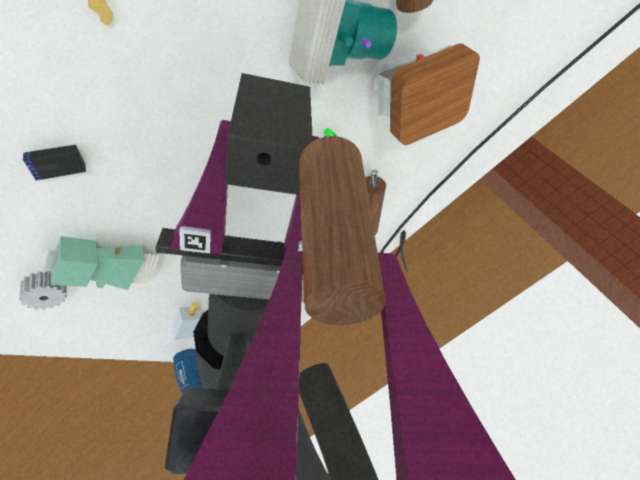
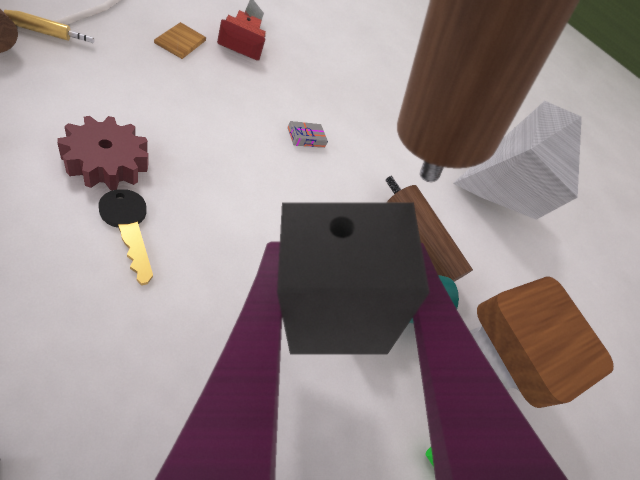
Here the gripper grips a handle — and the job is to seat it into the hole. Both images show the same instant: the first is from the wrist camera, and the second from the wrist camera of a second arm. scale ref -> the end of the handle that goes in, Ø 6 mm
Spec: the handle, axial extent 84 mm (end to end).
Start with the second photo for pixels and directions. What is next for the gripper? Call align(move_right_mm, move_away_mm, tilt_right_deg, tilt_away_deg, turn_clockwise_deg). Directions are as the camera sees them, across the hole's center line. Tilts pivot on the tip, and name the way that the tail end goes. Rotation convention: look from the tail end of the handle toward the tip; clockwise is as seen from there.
align(-19.6, -24.0, 0, 0, 0)
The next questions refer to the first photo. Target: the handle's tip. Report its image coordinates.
[328, 140]
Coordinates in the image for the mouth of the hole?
[264, 159]
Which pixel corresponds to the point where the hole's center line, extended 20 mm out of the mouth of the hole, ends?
[261, 187]
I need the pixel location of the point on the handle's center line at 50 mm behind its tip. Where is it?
[336, 221]
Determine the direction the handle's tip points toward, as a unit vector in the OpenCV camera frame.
[-0.03, -0.75, 0.66]
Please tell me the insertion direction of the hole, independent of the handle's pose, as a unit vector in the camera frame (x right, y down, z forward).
[-0.03, -0.75, 0.66]
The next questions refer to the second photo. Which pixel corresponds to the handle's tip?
[429, 175]
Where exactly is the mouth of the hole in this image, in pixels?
[341, 227]
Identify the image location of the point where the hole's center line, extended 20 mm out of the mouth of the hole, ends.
[347, 178]
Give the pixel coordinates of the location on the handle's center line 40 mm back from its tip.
[483, 40]
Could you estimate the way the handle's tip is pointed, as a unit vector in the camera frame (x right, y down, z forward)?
[0.00, 0.51, 0.86]
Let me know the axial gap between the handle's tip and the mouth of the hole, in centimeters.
0.2 cm
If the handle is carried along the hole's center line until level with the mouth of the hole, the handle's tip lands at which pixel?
[427, 180]
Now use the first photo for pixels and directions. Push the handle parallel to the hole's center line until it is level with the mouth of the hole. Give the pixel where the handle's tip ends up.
[328, 137]
